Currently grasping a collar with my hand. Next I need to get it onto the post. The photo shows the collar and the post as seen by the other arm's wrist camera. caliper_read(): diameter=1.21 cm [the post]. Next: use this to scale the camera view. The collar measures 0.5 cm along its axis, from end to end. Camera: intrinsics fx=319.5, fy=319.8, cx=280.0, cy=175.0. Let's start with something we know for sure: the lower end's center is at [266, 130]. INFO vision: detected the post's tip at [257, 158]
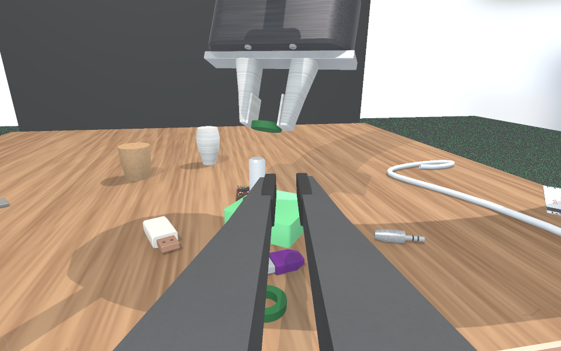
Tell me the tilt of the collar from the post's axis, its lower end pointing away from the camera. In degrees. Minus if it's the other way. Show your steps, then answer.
If it were straight, the collar would be seen about 80° from end-on
It's seen about 98° from end-on
Its rear end leans 98 - 80 = 18° away from the camera, so its lower end points towards the camera
So: -18

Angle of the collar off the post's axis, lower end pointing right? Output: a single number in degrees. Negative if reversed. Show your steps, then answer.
Lower end at [266, 130]
10 mm back along its center line: [267, 116]
If it were straight, that would be at [266, 116]
The difference has a component of 1.8 px right
At about 1.37 px/mm, that's 1.8 / 1.37 = 1.3 mm
Its rear end leans asin(1.3 / 10) = 7° that way, so its lower end points left
So: -7

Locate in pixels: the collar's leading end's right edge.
[281, 132]

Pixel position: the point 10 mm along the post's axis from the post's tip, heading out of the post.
[256, 145]

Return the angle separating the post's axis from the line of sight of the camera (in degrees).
75 degrees

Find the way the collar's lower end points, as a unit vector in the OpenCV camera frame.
[-0.13, 0.99, 0.00]

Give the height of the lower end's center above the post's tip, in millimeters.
20.2 mm

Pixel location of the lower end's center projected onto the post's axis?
[256, 131]

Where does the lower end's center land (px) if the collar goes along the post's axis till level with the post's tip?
[266, 156]
